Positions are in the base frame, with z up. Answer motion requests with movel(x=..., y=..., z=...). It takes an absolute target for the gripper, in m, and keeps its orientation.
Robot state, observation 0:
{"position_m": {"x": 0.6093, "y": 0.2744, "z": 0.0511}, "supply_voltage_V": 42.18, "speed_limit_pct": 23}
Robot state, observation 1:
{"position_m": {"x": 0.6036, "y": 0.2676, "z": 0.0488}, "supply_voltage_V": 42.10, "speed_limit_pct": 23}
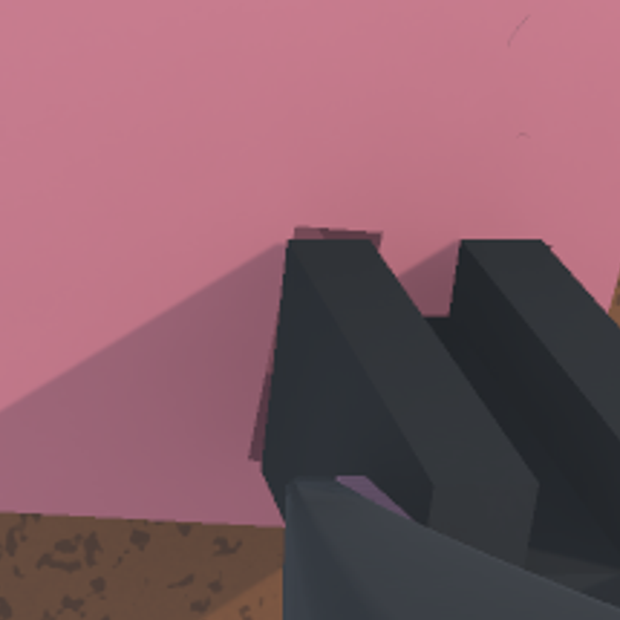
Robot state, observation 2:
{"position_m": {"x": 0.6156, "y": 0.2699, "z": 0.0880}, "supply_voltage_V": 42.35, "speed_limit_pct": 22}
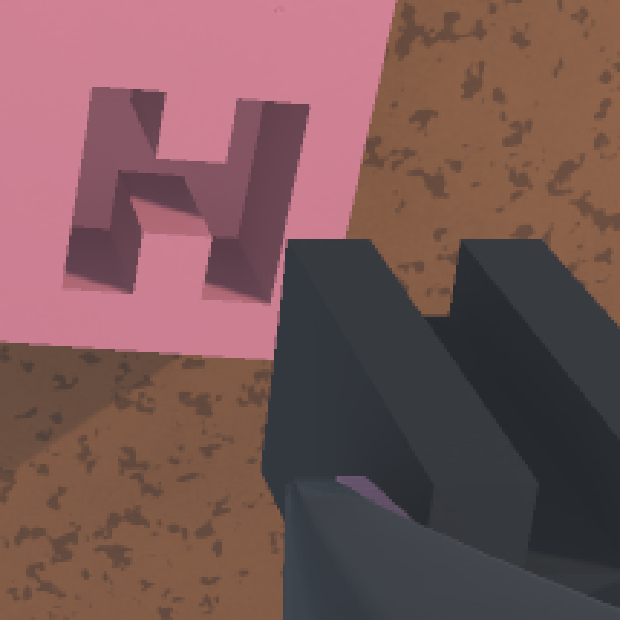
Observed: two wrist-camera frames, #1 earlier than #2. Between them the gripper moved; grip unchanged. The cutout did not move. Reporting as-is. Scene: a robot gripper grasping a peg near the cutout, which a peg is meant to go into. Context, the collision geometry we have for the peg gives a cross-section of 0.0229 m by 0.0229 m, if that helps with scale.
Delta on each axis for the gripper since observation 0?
{"x": 0.0063, "y": -0.0045, "z": 0.0369}

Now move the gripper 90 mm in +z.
movel(x=0.6156, y=0.2699, z=0.1780)
